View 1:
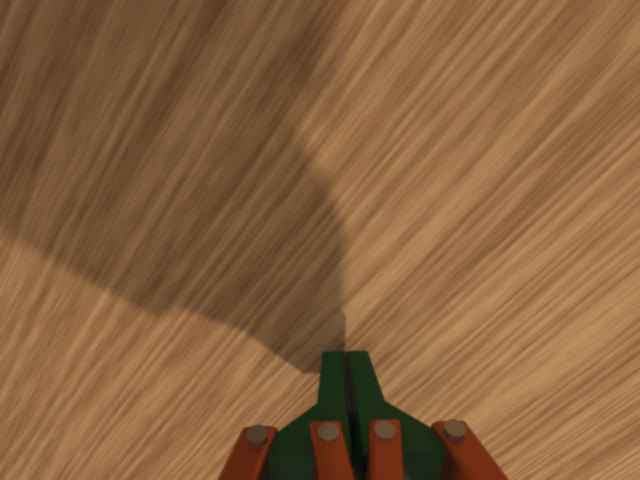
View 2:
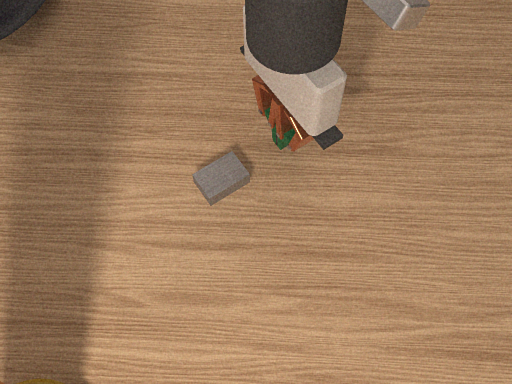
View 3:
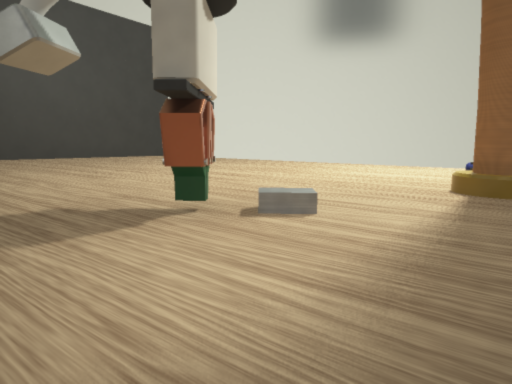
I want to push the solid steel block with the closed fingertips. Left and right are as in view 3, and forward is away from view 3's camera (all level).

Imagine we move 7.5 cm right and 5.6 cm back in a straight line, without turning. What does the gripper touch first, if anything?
Nothing
